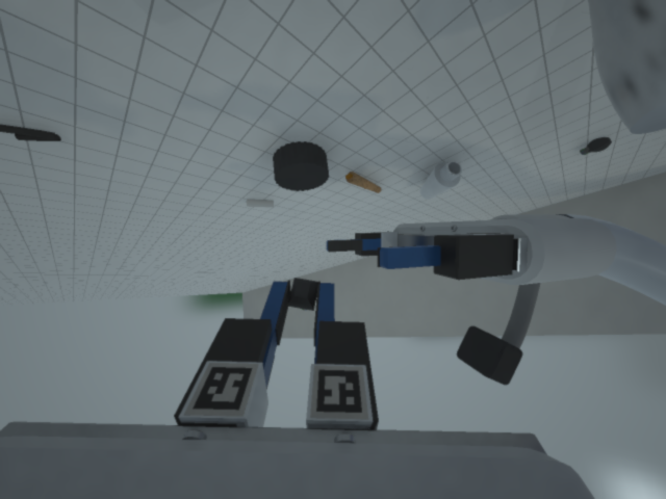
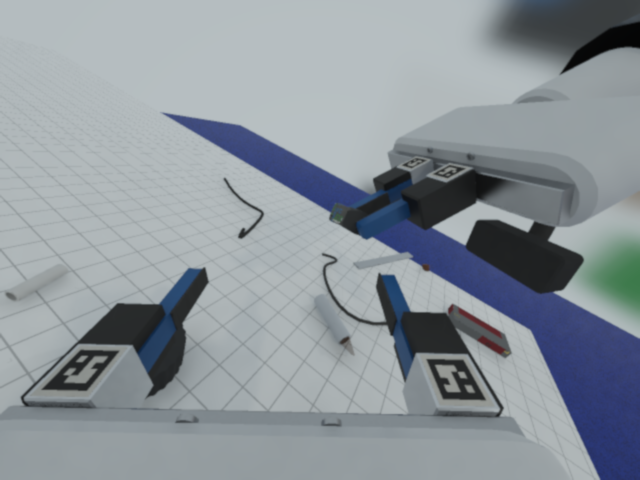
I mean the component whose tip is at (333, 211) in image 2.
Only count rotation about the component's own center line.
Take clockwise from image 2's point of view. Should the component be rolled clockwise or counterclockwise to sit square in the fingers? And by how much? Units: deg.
8 degrees clockwise
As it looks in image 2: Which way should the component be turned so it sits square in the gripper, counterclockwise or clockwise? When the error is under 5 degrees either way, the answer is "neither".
Clockwise
